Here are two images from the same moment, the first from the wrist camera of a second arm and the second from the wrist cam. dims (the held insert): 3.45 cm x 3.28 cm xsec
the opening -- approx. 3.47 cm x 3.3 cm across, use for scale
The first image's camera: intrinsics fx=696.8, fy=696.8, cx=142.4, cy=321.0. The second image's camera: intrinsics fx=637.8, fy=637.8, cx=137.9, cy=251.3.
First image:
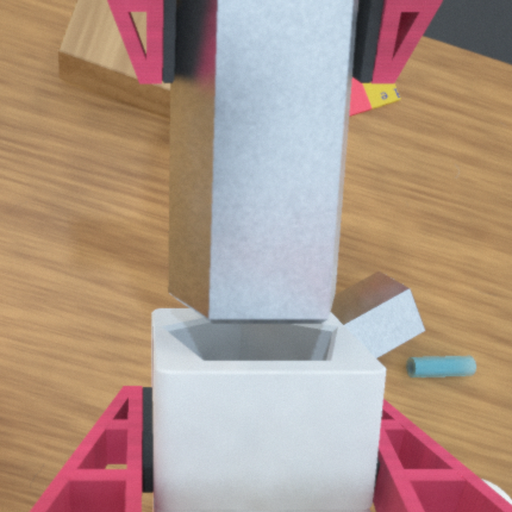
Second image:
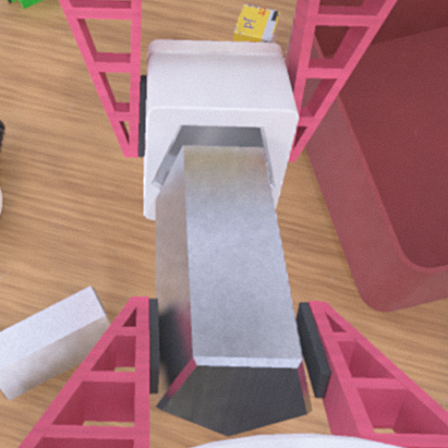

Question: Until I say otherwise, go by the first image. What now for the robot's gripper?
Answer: It's lined up and straight, so push it straight in.
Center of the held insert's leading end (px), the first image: (255, 304)
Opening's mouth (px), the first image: (254, 334)
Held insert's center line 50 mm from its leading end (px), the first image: (268, 34)
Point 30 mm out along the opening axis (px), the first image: (261, 183)
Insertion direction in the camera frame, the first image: [0.00, 0.96, 0.28]
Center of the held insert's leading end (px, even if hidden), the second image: (216, 184)
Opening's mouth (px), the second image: (215, 170)
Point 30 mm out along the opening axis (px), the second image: (222, 246)
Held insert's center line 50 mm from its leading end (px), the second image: (230, 330)
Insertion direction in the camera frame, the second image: [0.02, -0.74, 0.67]
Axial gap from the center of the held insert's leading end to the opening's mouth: 6.3 mm
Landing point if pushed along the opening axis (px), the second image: (215, 170)
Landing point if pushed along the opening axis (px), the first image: (254, 334)
